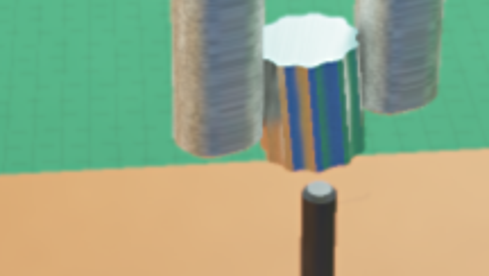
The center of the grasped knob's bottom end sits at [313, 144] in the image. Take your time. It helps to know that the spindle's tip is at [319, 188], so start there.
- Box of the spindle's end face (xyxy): [307, 181, 331, 195]
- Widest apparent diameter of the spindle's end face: 25 px
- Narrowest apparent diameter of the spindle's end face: 14 px
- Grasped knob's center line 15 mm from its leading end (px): [306, 51]
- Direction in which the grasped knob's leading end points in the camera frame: [0.12, 0.89, 0.45]
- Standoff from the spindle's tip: 9.9 mm
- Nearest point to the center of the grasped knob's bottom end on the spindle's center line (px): [321, 131]
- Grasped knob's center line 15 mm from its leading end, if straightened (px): [316, 53]
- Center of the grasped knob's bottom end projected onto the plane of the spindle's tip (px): [312, 201]
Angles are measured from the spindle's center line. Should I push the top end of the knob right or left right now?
Right
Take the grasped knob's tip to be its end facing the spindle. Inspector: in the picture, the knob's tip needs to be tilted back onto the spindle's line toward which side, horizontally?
Left
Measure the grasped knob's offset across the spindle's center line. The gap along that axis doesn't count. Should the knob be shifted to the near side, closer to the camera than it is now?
No
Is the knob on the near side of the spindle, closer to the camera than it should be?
Yes
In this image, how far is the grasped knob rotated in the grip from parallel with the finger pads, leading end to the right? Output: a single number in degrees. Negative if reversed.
+3.7
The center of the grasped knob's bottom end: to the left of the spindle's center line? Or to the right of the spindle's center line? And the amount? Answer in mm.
Left, 1.0 mm
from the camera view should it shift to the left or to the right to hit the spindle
to the right
